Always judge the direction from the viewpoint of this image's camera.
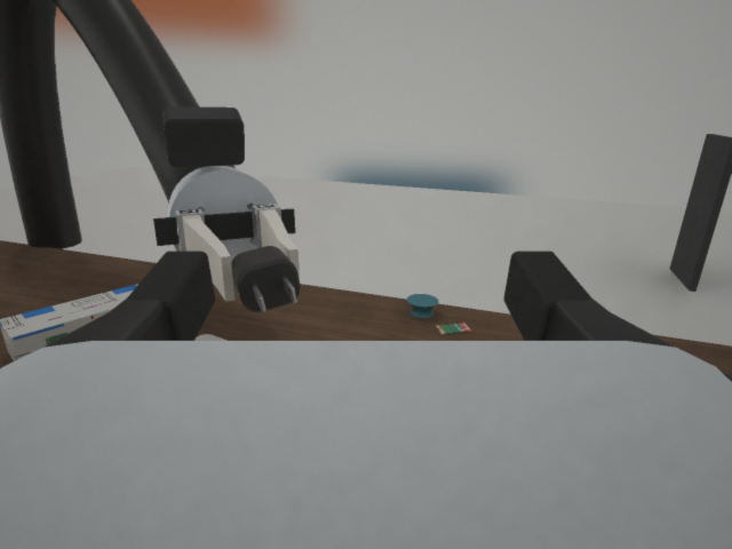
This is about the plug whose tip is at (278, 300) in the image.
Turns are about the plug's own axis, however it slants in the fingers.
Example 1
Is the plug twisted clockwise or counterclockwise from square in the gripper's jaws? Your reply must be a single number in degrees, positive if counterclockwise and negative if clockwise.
+9
